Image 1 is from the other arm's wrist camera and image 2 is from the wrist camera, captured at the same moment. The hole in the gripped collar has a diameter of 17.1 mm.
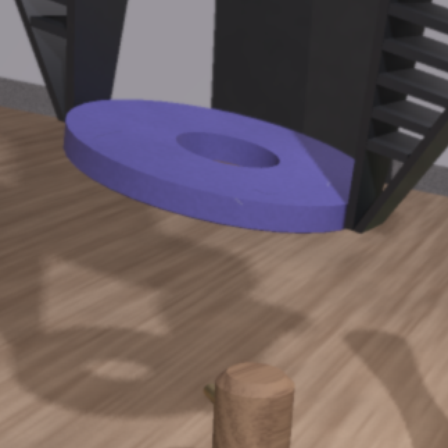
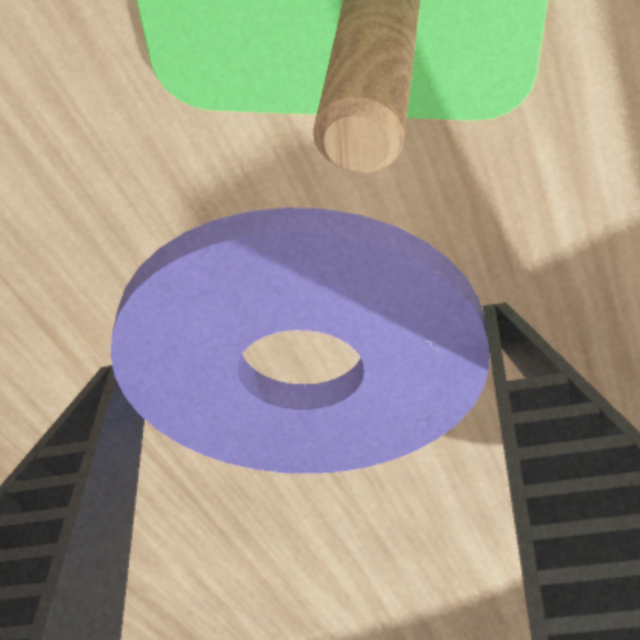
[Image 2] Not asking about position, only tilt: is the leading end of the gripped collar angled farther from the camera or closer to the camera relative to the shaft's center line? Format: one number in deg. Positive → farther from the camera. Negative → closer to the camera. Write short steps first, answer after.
If it were straight, the gripped collar would be seen about 51° from end-on
It's seen about 49° from end-on
Its rear end leans 51 - 49 = 2° closer to the camera, so its leading end points farther from the camera
Answer: 2
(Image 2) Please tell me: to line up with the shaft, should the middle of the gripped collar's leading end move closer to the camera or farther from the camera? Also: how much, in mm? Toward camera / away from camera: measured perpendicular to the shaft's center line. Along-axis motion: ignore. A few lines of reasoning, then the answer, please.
Image 2: leading end at (301, 345), shaft at (357, 144)
Image 1: leading end at (224, 176), shaft at (256, 373)
Let g be the gap along the axis, d the offset away from image 2's camera, and s the offset to the right in image 2
s ≈ -2.6 mm
In image 2 it looks 28.2 mm out along the axis: 0.61 g + 0.79 d + 0.01 s = 28.2
In image 1 it looks 33.1 mm out along the axis: 0.93 g - 0.25 d - 0.28 s = 33.1
Solving: g = 36.8 mm, d = 7.3 mm
Answer: Closer, 7.3 mm
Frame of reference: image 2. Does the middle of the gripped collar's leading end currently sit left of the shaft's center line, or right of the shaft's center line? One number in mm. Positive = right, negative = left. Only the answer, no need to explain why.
-2.6
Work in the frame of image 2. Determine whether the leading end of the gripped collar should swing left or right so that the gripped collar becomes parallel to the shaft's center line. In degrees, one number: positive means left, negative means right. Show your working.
Leading end at (301, 345)
10 mm back along its center line: (299, 403)
If it were straight, that would be at (290, 403)
The difference has a component of 9.2 px right
At about 7.64 px/mm, that's 9.2 / 7.64 = 1.2 mm
Its rear end leans asin(1.2 / 10) = 7° that way, so its leading end points left
Answer: -7
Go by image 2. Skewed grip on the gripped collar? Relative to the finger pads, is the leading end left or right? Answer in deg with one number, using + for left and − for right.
0
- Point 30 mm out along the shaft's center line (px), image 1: (266, 216)
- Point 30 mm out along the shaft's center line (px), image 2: (333, 278)
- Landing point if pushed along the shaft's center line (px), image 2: (334, 176)
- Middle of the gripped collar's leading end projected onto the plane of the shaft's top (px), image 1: (215, 375)
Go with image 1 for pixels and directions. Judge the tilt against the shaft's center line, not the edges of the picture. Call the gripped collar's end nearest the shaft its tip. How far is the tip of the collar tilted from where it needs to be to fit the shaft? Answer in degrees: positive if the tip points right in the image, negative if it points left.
-6°
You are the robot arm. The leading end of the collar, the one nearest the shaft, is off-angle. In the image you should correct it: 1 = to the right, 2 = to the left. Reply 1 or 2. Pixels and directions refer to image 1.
1
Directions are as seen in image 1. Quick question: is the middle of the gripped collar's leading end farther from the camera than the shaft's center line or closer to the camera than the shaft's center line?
Closer
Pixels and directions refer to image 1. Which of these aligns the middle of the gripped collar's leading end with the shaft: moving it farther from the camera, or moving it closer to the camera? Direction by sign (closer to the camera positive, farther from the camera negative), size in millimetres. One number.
-2.7
